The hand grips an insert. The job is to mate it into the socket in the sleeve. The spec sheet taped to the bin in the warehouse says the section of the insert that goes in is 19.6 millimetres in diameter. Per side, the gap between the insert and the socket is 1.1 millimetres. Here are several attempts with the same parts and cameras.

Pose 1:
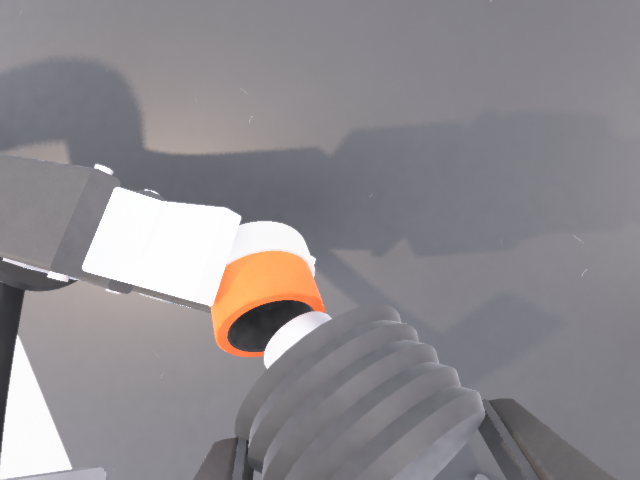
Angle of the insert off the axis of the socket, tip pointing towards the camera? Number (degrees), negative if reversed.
-2.9

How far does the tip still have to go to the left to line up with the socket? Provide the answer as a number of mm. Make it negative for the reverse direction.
5
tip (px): (297, 339)
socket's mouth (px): (272, 327)
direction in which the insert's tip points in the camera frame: [-0.56, -0.56, 0.61]

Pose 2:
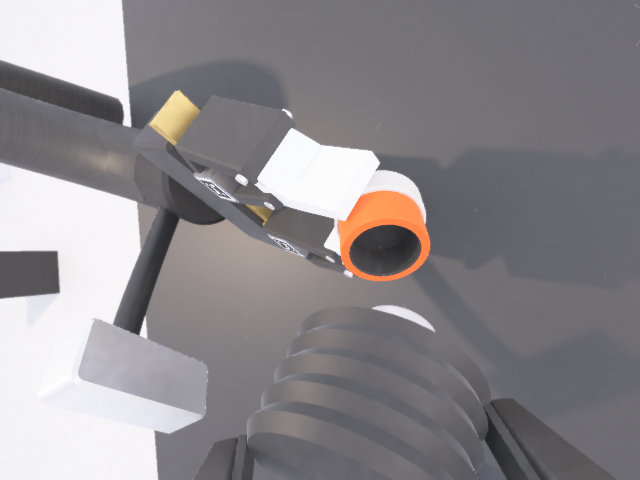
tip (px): (399, 330)
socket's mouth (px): (385, 252)
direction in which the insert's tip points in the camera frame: [0.40, -0.63, 0.67]

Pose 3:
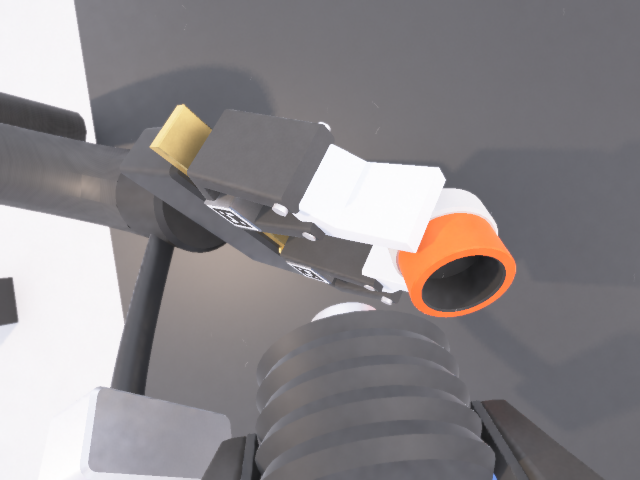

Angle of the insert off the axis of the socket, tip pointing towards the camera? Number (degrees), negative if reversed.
0.0

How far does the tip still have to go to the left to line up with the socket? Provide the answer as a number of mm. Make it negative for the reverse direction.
-32
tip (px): (345, 325)
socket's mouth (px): (463, 285)
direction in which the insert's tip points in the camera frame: [-0.11, -0.67, 0.74]

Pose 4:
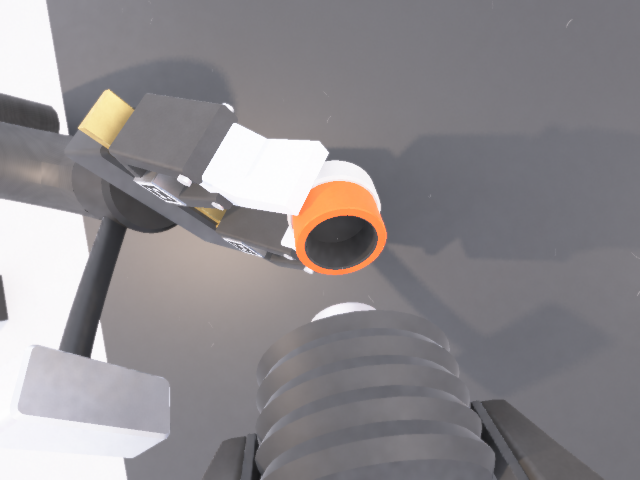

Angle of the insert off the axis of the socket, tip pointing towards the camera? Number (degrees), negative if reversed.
-0.7

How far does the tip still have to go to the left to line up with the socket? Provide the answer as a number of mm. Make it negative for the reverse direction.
-4
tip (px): (345, 325)
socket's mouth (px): (341, 244)
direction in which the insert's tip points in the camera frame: [-0.11, -0.67, 0.74]

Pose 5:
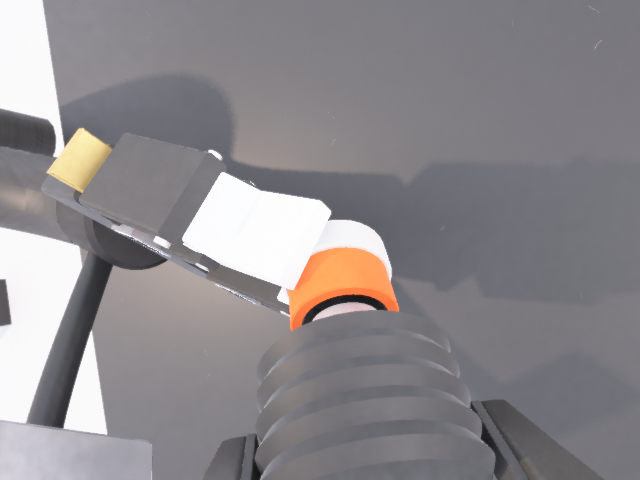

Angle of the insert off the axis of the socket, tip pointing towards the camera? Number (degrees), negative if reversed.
-0.1

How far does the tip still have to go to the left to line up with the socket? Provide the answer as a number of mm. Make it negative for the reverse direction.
0
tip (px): (346, 325)
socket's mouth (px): (345, 323)
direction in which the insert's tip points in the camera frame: [-0.10, -0.66, 0.74]
